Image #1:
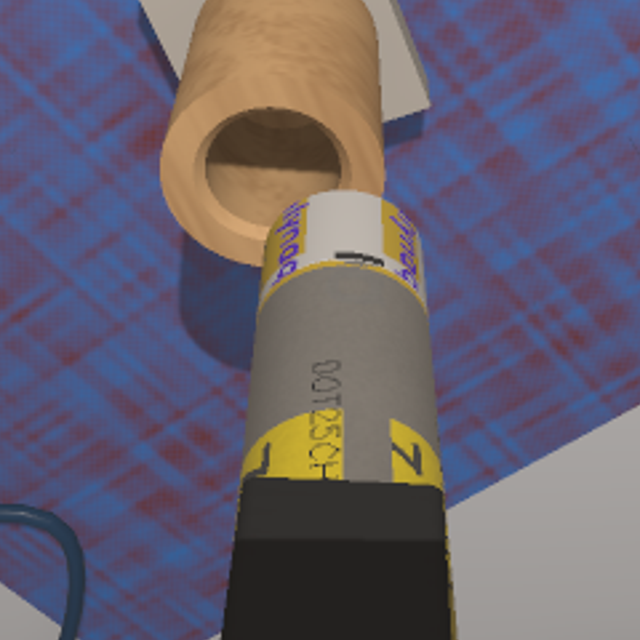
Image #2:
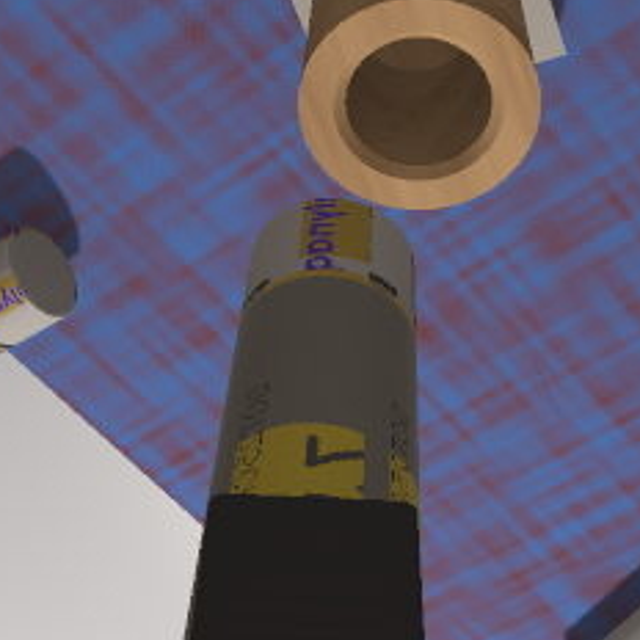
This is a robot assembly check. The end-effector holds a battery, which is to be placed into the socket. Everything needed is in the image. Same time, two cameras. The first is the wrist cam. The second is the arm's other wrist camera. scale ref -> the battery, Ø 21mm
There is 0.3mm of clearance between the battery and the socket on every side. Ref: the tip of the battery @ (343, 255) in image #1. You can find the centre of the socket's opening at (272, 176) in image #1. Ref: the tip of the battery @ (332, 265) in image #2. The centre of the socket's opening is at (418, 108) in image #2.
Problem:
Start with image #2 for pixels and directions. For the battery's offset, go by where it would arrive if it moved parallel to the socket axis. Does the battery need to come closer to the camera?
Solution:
Yes.

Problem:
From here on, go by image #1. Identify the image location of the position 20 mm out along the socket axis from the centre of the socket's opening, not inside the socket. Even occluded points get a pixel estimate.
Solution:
(264, 251)

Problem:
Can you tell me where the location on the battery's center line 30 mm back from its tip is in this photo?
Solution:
(342, 416)

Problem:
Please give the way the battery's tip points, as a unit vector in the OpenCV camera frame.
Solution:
[0.00, -0.49, 0.87]

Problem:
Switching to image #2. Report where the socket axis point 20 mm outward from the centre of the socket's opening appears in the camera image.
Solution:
(421, 181)

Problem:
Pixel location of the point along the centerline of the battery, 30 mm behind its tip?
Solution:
(319, 431)

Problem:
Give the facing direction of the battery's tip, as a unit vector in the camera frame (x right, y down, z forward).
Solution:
[0.06, -0.48, 0.87]

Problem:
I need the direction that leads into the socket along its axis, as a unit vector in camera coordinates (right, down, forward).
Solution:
[0.06, -0.48, 0.87]

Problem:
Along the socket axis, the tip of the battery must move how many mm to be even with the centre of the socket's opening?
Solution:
30.0 mm

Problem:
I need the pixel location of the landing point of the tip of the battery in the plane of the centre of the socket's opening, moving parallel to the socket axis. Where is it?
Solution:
(341, 146)

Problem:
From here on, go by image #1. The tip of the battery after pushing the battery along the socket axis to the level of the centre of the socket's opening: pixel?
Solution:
(343, 139)
